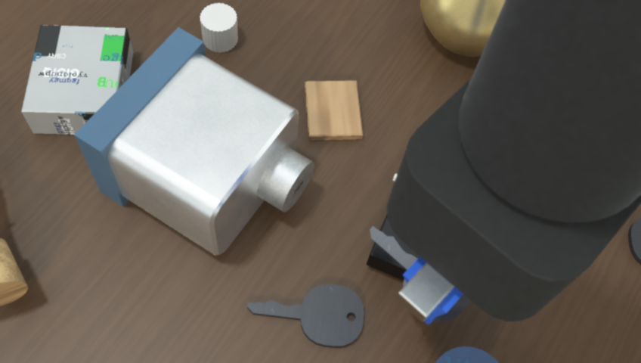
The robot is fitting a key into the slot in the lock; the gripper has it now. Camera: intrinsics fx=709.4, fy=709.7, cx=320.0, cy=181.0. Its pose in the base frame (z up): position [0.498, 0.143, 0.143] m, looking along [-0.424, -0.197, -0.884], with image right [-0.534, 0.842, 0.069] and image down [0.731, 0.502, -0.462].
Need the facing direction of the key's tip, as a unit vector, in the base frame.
[-0.19, -0.98, 0.00]
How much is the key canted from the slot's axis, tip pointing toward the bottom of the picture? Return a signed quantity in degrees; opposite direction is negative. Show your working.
Tip at (371, 228)
50 mm back along its center line: (460, 305)
If it were straight, that would be at (472, 288)
The difference has a component of 20.6 px toward the bottom of the picture
At about 2.38 px/mm, that's 20.6 / 2.38 = 8.7 mm
Its tail end leans asin(8.7 / 50) = 10° that way, so its tip points toward the top of the picture
Answer: -10
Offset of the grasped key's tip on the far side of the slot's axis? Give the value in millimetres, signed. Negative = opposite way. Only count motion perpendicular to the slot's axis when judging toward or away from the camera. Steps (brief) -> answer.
Tip at (371, 228), slot at (298, 187)
Gap along the axis ≈ 38.7 mm
Pushed straight in, it lands at (297, 183)
Its miss has a component of 2.9 px nearer to the camera
Scale that way ≈ 0.49 px/mm
Offset = 2.9 / 0.49 = 5.9 mm
Answer: -5.9
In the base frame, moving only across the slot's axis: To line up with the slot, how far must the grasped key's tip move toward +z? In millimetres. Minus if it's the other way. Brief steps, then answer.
Move toward the bottom of the picture ≈ 1.1 mm, along [0.91, 0.00, -0.41]
Move further from the camera ≈ 6.0 mm, along [-0.41, 0.00, -0.91]
z: 1.1 × -0.41 + 6.0 × -0.91 = -5.9 mm
Answer: -5.9
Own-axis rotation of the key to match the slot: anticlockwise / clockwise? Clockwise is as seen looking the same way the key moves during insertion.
Clockwise
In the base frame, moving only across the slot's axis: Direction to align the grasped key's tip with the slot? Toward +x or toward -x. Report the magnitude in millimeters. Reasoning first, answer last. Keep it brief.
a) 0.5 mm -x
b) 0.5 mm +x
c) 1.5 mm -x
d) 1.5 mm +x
Move toward the bottom of the picture ≈ 1.1 mm, along [0.91, 0.00, -0.41]
Move further from the camera ≈ 6.0 mm, along [-0.41, 0.00, -0.91]
x: 1.1 × 0.91 + 6.0 × -0.41 = -1.5 mm
Answer: c
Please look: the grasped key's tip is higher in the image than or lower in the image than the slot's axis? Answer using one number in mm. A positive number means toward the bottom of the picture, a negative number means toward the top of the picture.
-1.1
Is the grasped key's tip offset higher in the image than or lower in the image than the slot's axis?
Higher
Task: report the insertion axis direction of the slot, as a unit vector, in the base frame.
[0.00, -1.00, 0.00]
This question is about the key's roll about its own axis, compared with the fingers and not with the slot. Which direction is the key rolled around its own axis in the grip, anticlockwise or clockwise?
Anticlockwise
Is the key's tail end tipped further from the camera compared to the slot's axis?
No
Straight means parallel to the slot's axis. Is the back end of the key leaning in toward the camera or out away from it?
toward
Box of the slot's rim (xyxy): [294, 180, 303, 194]
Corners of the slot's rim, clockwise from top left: (303, 180), (303, 182), (294, 194), (294, 191)
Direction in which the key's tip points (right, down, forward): [-0.73, -0.63, 0.27]
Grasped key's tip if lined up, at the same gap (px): (371, 230)
